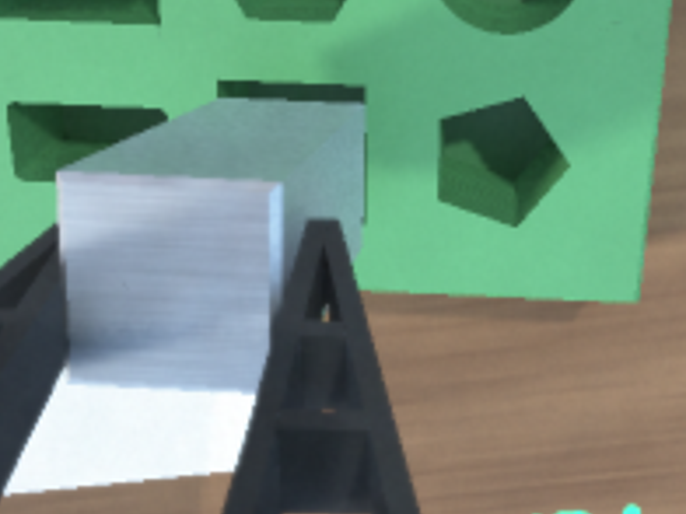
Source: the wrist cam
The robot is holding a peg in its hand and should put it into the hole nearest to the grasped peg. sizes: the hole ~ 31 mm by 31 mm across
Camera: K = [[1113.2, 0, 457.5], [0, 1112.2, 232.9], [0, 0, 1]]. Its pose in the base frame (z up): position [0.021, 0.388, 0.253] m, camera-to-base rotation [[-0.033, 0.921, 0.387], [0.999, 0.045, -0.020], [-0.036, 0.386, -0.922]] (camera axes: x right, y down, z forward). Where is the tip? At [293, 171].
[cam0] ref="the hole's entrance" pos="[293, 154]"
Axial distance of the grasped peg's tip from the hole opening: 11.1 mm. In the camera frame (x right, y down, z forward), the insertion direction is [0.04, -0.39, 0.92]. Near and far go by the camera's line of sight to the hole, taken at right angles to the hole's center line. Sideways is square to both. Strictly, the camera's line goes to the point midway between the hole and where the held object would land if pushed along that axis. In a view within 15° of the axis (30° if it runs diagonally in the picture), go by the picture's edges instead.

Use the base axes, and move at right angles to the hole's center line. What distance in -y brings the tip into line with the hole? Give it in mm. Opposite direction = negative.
2.0
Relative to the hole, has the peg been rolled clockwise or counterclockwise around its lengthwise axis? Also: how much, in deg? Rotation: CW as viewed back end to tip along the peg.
0°
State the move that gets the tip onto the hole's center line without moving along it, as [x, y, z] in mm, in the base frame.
[0.1, -2.0, 0.0]
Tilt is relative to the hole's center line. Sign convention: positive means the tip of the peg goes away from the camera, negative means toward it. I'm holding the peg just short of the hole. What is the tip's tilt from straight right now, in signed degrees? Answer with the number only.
8
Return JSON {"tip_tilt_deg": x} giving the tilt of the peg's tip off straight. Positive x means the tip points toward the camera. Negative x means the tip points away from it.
{"tip_tilt_deg": -8}
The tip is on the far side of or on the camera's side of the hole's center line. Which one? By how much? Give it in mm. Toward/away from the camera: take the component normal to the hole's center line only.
1.1 mm to the camera's side
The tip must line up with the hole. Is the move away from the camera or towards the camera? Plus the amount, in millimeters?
1.1 mm away
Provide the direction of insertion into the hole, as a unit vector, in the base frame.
[0.00, 0.00, -1.00]
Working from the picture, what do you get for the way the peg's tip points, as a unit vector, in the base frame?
[0.16, 0.02, -0.99]
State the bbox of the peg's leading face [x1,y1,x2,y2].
[228, 103, 360, 238]
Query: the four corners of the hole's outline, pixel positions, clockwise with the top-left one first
[216, 79], [366, 85], [366, 225], [223, 218]
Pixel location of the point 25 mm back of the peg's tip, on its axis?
[266, 196]
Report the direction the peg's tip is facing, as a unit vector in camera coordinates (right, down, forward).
[0.05, -0.23, 0.97]
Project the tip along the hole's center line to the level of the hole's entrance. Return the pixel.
[302, 153]
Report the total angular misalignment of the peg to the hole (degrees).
9
